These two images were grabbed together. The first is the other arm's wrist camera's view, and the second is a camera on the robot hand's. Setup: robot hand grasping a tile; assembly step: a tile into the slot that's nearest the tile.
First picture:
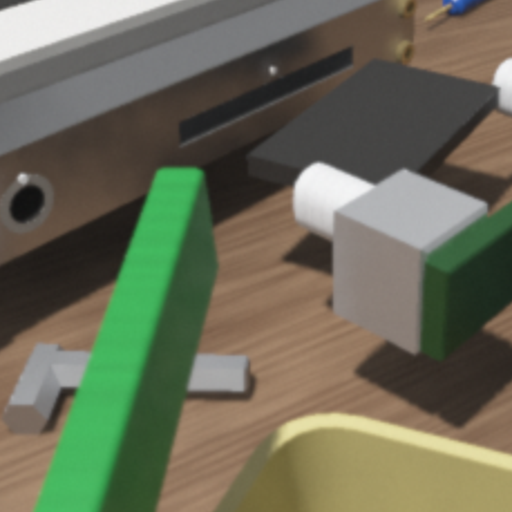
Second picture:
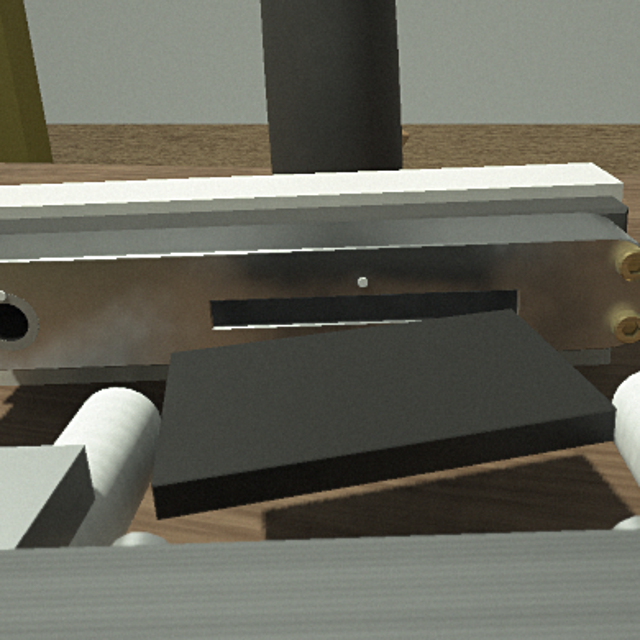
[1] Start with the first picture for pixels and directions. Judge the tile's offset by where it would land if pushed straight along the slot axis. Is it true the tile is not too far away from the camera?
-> Yes
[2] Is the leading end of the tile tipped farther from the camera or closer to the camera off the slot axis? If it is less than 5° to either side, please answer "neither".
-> Closer
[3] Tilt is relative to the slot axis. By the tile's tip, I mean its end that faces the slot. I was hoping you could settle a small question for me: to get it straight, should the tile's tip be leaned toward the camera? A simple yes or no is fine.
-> No
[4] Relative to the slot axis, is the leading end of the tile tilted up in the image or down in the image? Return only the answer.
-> Down
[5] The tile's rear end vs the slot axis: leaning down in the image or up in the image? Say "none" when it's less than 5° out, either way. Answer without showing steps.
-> Up
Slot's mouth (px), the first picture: [273, 92]
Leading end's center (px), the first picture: [316, 111]
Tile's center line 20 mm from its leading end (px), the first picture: [388, 129]
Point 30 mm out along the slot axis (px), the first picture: [363, 128]
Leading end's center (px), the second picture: [350, 342]
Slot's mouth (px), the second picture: [364, 309]
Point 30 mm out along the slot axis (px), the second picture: [362, 383]
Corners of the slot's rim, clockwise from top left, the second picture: [209, 301], [518, 290], [517, 316], [213, 328]
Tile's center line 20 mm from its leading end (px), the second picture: [373, 397]
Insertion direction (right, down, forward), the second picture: [0.00, -0.30, 0.95]
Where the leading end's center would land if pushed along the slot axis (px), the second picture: [352, 305]
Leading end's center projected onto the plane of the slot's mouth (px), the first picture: [266, 91]
